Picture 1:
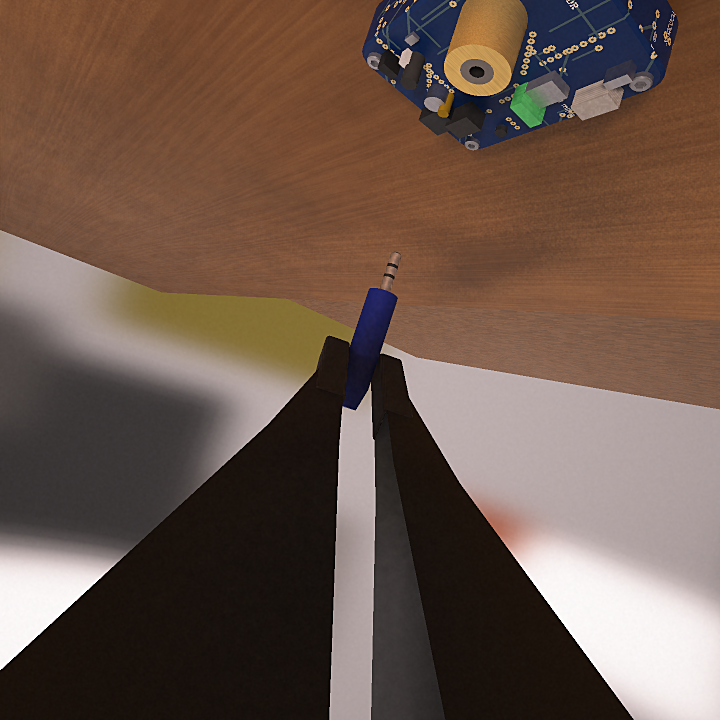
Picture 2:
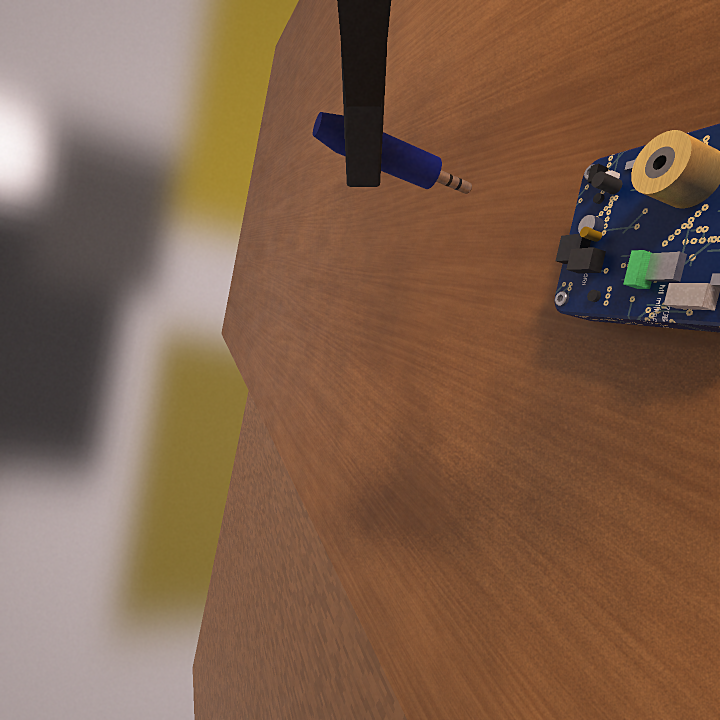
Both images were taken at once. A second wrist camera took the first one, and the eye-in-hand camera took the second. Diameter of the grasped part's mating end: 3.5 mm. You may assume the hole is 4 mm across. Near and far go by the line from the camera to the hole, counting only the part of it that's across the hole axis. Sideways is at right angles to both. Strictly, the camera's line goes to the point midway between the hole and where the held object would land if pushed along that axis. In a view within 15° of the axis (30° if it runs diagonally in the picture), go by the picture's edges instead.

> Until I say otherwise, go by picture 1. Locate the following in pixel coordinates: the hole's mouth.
(476, 72)

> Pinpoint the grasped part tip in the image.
(396, 253)

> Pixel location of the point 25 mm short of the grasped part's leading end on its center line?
(372, 327)

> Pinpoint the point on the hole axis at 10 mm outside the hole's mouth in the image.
(465, 107)

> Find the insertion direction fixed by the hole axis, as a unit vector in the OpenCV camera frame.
[0.31, -0.95, 0.09]

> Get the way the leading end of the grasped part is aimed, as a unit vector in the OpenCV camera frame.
[0.31, -0.94, 0.14]

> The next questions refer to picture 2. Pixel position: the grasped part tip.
(469, 189)

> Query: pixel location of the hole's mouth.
(659, 162)

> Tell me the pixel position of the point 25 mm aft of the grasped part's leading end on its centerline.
(400, 159)

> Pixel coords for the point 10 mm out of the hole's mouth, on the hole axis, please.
(635, 151)

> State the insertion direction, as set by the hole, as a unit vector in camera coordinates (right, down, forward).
[0.91, 0.15, 0.39]

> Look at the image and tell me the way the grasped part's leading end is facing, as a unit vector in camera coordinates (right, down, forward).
[0.89, 0.18, 0.43]

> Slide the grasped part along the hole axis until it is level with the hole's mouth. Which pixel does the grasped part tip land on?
(566, 223)

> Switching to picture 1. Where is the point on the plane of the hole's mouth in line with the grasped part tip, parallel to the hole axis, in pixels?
(434, 136)

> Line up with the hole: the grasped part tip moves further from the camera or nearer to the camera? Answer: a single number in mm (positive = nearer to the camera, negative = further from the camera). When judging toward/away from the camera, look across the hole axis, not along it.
32

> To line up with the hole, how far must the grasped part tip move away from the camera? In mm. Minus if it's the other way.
-32

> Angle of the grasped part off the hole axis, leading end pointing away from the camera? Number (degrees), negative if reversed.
3

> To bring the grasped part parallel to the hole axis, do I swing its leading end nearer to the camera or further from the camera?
Nearer

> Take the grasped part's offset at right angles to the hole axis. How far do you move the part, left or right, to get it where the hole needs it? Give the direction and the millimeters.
6 mm right

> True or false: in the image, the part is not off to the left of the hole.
False

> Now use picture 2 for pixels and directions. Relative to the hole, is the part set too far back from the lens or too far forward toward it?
Too far back from the lens, 21 mm.

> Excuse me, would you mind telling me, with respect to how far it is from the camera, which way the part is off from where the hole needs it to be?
Too far from the camera
